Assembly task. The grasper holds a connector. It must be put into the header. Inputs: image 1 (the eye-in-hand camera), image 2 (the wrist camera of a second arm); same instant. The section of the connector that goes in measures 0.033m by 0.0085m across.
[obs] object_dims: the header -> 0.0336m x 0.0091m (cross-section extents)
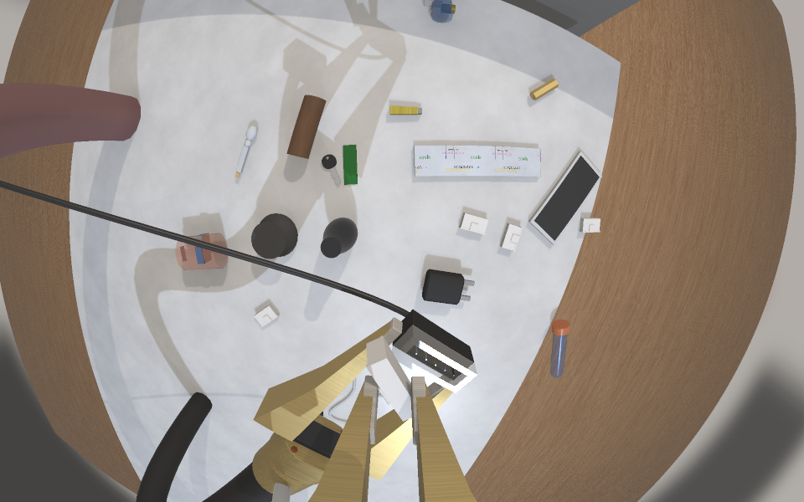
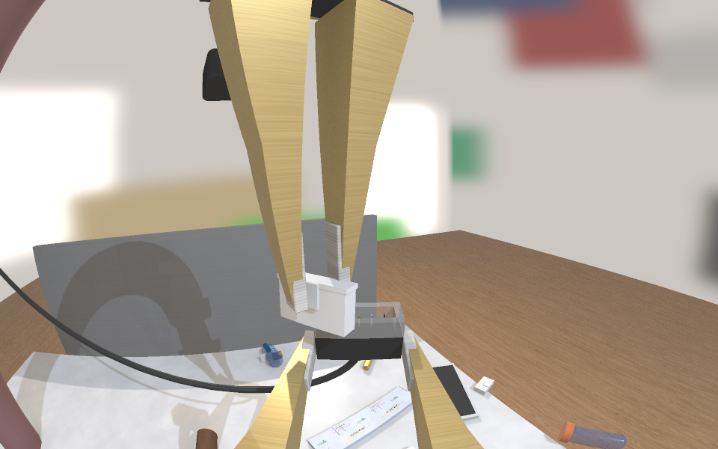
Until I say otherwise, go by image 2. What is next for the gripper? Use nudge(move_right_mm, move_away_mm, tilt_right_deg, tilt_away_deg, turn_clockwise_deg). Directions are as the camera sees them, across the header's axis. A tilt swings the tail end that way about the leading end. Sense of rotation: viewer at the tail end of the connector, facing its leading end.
nudge(19.4, 9.7, -3, -12, -28)
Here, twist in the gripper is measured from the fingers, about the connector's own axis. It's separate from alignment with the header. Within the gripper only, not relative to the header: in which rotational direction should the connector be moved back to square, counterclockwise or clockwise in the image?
Clockwise
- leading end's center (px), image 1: (390, 366)
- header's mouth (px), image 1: (435, 367)
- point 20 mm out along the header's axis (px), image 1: (438, 397)
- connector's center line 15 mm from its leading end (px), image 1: (394, 384)
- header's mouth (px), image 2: (358, 312)
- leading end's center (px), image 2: (315, 323)
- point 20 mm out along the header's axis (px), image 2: (358, 274)
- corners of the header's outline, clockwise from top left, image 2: (323, 306), (393, 306), (396, 317), (321, 318)
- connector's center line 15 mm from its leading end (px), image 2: (315, 290)
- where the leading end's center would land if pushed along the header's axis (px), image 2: (316, 326)
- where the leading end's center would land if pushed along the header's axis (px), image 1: (390, 363)
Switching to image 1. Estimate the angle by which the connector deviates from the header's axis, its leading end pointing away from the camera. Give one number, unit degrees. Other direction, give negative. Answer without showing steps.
8
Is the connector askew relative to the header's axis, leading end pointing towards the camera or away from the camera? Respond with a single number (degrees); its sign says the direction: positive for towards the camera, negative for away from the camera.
-8
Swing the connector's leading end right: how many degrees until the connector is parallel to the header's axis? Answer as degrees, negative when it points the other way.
9
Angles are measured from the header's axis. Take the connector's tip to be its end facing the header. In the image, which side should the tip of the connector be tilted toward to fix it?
Right
